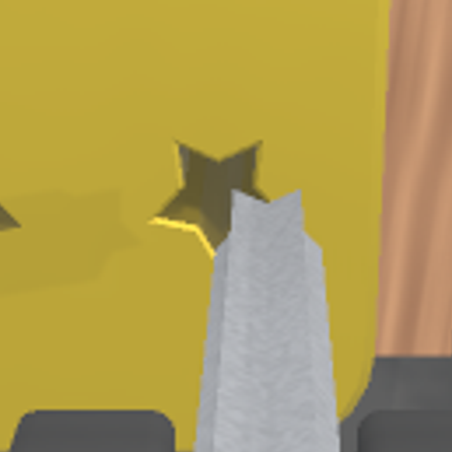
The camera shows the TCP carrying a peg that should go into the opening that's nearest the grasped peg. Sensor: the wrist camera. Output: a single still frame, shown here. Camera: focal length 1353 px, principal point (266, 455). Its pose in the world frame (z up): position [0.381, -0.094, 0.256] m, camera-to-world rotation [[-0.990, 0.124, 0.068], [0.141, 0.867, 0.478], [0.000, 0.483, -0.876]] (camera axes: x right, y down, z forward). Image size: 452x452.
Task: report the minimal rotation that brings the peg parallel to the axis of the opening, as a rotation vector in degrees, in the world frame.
[0, 0, 0]

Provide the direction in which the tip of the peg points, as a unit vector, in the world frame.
[0.00, 0.00, -1.00]

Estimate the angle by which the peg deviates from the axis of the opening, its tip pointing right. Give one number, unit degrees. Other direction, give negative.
0.2

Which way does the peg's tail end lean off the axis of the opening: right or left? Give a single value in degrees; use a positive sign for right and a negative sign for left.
-0.2

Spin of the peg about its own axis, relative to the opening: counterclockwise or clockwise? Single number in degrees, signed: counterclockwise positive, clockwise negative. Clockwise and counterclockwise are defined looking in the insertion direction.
1.0

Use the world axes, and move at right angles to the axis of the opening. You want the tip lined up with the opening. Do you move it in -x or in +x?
+x

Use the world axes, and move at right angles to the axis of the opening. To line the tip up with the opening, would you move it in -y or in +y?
-y

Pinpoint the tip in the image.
(268, 233)

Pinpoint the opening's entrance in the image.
(218, 199)

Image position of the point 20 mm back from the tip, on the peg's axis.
(267, 319)

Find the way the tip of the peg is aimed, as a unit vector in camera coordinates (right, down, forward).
[0.00, -0.48, 0.88]

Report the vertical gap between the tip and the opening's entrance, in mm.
10

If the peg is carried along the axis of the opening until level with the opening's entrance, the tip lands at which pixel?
(267, 200)

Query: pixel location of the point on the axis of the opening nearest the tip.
(215, 232)

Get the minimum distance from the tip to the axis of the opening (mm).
5

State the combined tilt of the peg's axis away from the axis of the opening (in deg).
0.2
